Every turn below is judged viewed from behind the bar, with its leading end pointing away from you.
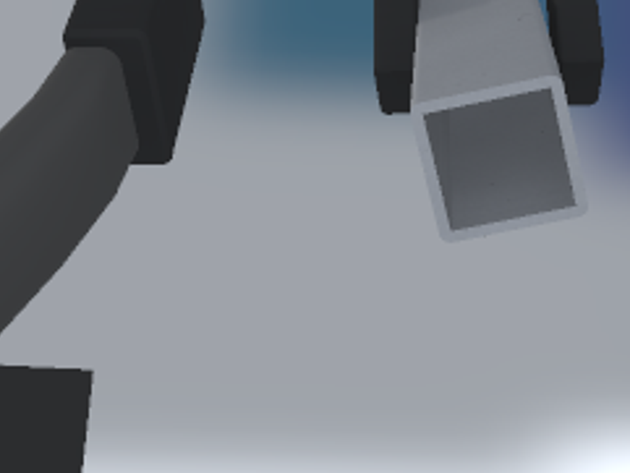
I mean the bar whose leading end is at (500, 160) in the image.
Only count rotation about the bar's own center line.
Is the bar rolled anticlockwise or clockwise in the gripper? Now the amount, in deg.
Clockwise, 10°

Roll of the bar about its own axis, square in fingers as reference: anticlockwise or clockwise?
Clockwise
